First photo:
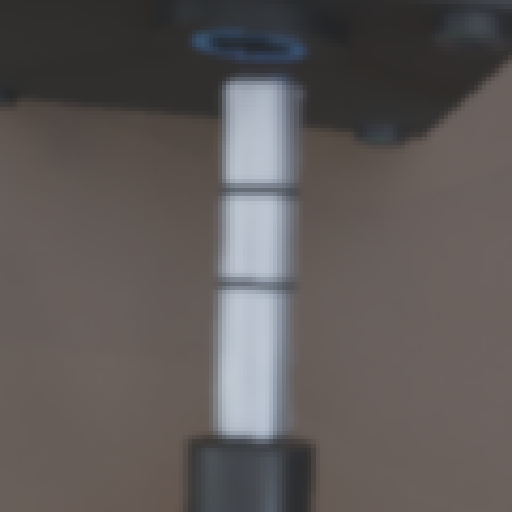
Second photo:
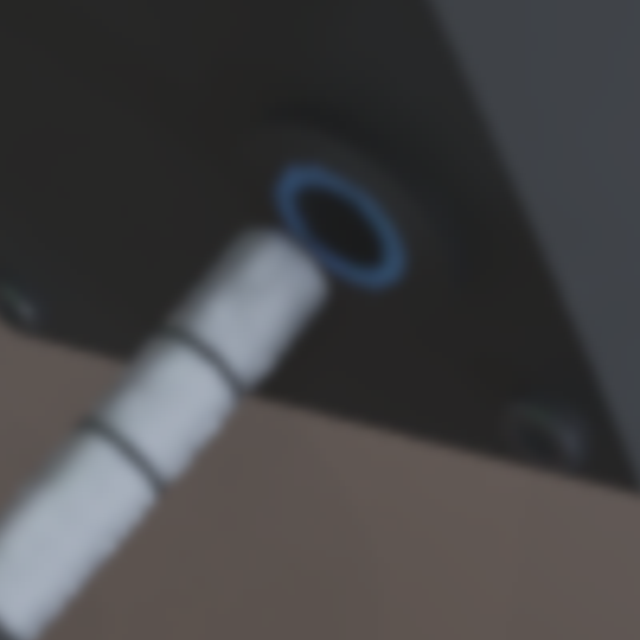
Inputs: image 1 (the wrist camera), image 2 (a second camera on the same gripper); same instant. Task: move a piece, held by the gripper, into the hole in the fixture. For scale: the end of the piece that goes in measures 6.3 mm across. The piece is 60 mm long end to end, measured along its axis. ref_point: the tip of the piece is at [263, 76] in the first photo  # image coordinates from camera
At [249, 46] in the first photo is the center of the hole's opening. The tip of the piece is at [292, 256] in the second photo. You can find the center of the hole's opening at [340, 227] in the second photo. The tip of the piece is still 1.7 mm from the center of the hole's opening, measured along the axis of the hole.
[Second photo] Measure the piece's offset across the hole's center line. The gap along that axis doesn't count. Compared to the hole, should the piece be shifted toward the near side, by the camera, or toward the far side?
Toward the near side, 4 mm.
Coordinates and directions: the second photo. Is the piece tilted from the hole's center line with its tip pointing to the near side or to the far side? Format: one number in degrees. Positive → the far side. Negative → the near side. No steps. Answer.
-4
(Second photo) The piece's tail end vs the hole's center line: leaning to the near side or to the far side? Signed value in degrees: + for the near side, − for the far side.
-4
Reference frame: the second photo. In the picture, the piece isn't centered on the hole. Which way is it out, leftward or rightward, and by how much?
Leftward, 1 mm
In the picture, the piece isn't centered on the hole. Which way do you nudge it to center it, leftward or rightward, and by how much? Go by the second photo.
Rightward, 1 mm
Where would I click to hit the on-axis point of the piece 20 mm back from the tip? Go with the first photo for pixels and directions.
[255, 321]
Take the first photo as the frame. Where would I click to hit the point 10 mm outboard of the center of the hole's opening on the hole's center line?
[237, 169]
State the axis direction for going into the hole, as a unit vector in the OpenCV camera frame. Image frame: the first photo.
[0.10, -0.98, 0.15]
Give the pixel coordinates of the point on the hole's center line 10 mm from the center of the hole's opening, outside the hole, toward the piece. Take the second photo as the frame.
[240, 341]
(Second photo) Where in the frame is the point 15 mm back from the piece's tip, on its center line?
[138, 436]
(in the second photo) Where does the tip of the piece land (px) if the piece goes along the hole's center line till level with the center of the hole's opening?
[308, 238]
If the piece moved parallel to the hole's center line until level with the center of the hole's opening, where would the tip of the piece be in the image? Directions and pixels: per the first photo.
[265, 56]
